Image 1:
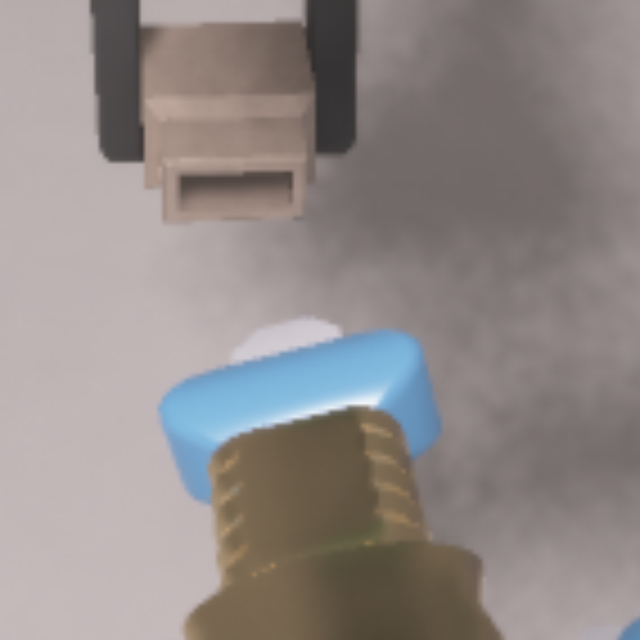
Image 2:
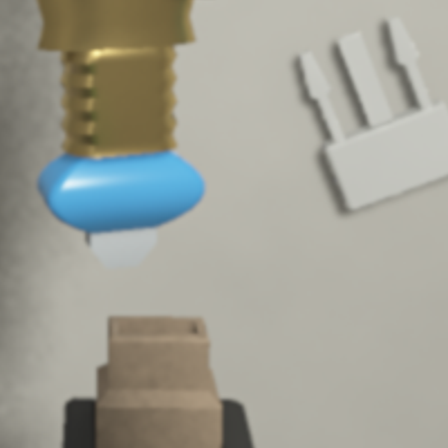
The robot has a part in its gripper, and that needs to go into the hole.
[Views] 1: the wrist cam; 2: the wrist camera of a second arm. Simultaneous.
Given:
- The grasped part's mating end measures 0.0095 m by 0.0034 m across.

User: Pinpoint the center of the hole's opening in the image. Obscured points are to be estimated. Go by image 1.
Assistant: (235, 191)
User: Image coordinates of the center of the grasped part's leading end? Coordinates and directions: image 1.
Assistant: (285, 329)
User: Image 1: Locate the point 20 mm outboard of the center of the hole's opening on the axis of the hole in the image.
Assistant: (250, 334)
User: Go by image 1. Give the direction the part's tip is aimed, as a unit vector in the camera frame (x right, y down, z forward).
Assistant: [-0.05, -0.46, 0.89]
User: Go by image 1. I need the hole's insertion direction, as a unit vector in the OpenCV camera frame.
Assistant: [-0.02, -0.44, 0.90]
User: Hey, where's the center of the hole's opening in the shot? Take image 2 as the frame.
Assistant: (157, 326)
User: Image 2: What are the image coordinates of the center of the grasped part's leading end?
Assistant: (121, 265)
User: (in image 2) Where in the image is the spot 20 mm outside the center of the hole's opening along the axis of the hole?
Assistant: (160, 175)
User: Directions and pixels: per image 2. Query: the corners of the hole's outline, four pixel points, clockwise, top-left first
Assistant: (118, 318), (194, 319), (198, 334), (119, 333)
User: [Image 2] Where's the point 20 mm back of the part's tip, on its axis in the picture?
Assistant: (119, 127)
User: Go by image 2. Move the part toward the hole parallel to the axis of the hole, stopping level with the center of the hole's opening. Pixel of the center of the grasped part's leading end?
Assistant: (121, 283)
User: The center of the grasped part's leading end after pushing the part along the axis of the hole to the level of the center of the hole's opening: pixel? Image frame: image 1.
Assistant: (283, 311)
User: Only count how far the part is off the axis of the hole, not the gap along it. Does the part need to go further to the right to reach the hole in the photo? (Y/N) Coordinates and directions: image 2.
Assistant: Y
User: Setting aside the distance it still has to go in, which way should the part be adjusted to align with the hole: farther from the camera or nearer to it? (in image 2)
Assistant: Nearer
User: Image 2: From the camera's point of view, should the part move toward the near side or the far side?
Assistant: Toward the near side.
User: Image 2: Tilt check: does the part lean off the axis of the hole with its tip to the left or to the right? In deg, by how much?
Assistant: 1° right
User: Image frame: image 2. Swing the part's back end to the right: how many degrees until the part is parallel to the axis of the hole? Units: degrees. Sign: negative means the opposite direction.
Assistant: +1
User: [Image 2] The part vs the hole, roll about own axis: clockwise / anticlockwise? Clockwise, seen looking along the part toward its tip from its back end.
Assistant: anticlockwise
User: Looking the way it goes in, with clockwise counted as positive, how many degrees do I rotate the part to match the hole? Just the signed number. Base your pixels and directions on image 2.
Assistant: +14
